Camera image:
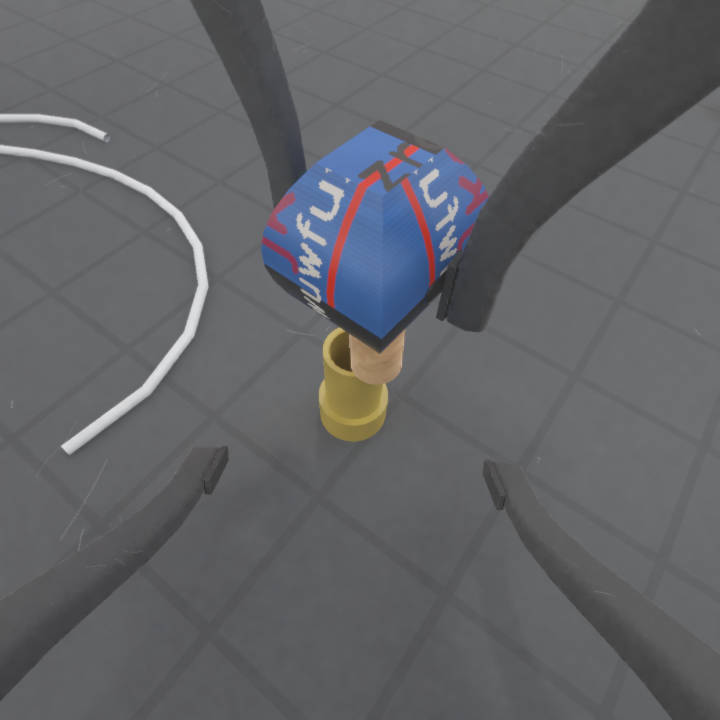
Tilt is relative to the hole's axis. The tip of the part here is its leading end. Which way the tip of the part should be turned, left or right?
It should be turned to the left.
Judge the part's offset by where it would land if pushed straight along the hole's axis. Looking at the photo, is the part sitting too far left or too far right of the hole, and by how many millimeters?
Too far right, 5.7 mm
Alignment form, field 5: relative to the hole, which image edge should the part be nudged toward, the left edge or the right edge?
Left edge
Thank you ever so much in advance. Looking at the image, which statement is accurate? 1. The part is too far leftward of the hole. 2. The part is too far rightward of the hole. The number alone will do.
2
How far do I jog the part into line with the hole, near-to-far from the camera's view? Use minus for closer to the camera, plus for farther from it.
+4.4 mm
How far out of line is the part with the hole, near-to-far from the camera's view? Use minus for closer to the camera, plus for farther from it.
-4.4 mm
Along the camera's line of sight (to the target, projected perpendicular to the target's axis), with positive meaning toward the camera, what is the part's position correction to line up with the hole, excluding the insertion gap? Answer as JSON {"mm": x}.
{"mm": -4.4}
